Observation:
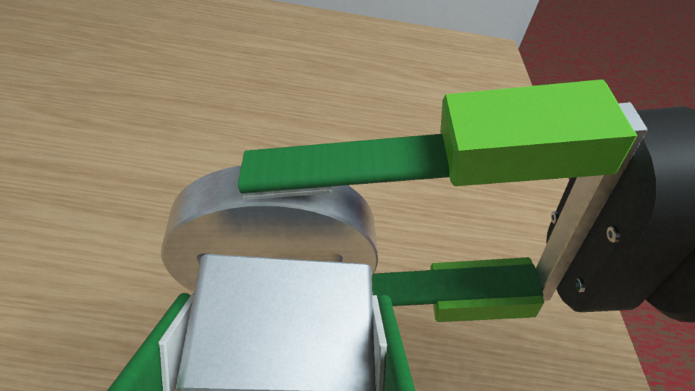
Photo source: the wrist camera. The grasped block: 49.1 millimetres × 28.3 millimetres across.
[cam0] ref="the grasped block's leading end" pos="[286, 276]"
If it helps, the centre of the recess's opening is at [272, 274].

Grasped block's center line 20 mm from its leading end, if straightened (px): [283, 340]
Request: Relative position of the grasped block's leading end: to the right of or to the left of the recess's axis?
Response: Right
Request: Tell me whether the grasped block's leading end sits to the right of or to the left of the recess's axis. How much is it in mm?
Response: 4.8 mm right
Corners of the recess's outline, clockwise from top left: [194, 253], [343, 253], [338, 291], [209, 292]
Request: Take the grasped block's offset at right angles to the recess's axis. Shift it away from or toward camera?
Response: Away
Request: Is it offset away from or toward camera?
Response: Toward
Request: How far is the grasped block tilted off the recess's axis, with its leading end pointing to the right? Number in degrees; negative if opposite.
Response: 2
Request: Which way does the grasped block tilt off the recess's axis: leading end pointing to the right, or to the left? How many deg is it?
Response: 2 degrees right
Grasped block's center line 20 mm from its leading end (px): [281, 342]
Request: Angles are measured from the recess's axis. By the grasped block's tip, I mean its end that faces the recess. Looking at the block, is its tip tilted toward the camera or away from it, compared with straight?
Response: toward
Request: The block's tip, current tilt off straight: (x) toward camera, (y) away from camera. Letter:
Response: x
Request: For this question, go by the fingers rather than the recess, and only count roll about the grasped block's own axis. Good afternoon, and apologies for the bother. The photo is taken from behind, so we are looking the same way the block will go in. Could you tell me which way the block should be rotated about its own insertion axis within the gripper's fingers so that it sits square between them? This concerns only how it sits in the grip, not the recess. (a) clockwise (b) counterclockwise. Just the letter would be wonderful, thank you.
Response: b
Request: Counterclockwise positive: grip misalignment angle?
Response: -7°
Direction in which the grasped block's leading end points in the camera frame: [0.00, -0.84, 0.55]
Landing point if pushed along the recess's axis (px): [288, 240]
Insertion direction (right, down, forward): [-0.04, -0.78, 0.62]
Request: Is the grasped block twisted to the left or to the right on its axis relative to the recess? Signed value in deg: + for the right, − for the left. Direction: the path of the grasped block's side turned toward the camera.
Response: 4
